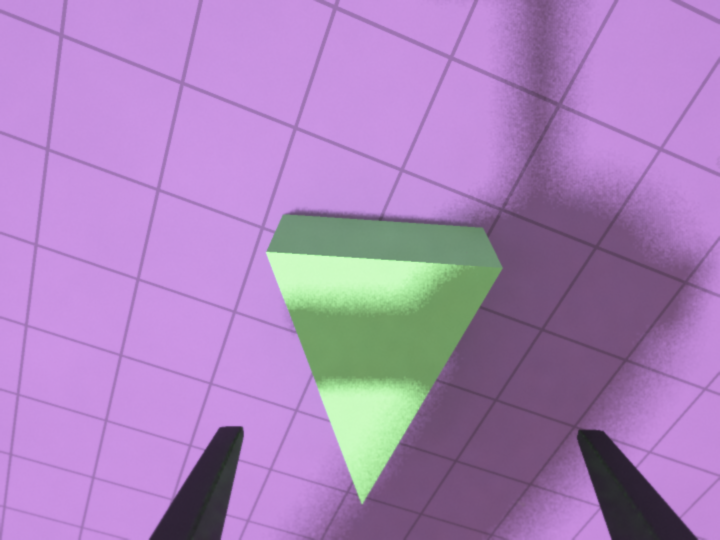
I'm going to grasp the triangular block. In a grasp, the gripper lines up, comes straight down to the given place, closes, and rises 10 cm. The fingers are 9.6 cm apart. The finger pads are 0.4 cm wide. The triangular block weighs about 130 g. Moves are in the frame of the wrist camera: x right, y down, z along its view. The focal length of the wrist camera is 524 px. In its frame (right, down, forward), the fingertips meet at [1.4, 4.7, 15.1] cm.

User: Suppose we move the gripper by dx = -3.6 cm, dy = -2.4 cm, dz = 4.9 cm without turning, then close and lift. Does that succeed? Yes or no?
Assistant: No

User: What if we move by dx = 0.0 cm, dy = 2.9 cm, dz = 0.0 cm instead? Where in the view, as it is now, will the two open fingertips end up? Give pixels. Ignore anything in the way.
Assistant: [243, 530] and [577, 535]

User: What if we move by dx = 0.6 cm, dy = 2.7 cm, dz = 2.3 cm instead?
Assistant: [277, 489] and [566, 493]
